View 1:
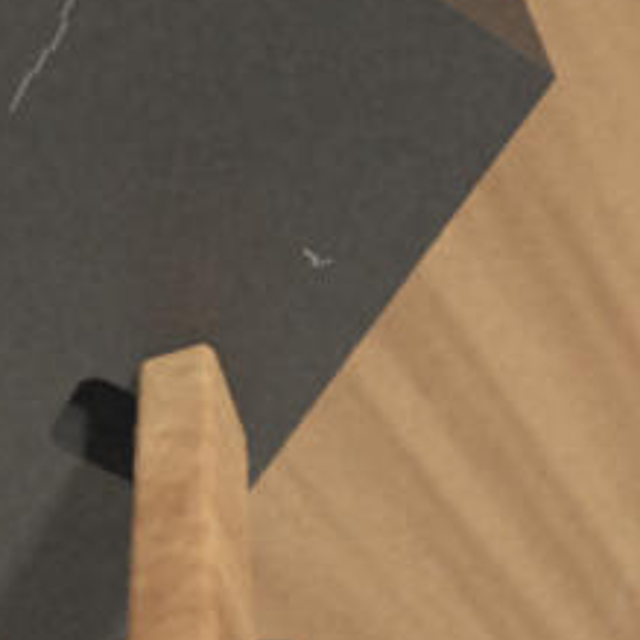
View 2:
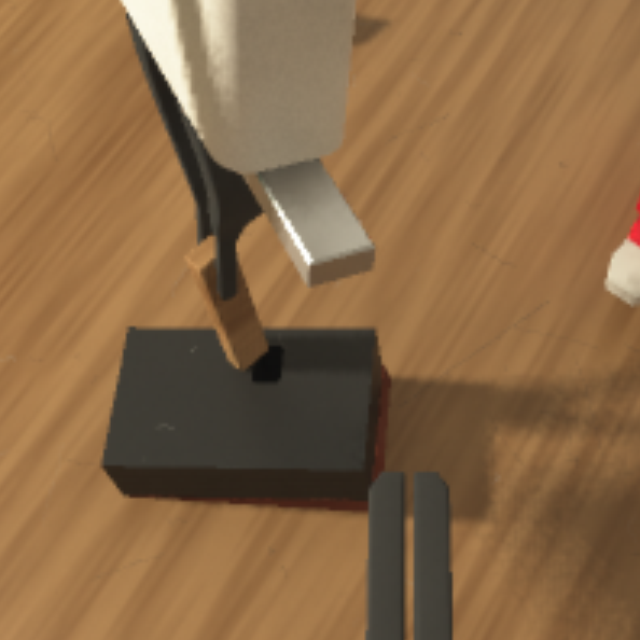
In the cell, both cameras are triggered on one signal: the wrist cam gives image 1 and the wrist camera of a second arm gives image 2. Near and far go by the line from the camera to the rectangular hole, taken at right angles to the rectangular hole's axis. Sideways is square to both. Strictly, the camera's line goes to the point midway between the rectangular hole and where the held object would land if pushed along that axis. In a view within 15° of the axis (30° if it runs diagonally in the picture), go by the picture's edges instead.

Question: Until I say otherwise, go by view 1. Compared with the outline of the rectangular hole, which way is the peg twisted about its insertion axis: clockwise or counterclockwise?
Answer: It's twisted clockwise.
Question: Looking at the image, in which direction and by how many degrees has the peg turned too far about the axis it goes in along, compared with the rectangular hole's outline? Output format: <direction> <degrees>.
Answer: clockwise 41
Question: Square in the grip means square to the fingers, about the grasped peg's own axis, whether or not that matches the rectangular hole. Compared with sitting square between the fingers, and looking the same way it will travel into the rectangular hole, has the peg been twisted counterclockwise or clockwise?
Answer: counterclockwise
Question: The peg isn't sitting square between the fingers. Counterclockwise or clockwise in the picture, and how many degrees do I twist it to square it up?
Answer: Clockwise, 18°
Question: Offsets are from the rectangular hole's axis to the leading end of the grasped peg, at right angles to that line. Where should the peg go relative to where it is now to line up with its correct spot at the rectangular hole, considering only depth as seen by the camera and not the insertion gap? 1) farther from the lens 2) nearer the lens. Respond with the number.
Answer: 1
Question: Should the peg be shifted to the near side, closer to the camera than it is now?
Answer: No
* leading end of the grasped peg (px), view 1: (193,404)
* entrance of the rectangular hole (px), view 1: (128,437)
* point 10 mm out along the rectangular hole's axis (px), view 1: (124,511)
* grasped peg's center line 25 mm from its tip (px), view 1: (193,607)
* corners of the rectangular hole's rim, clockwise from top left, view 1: (86,369), (213,433), (167,500), (43,440)
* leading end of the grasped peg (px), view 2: (248,354)
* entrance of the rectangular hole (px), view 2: (268,364)
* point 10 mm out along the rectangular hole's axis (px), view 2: (260,341)
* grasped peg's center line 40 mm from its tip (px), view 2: (210,253)
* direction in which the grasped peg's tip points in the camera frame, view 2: [0.08, 0.38, 0.92]
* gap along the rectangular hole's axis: 0.2 mm
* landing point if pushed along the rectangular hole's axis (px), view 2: (249,354)
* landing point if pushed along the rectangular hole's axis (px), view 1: (193,403)
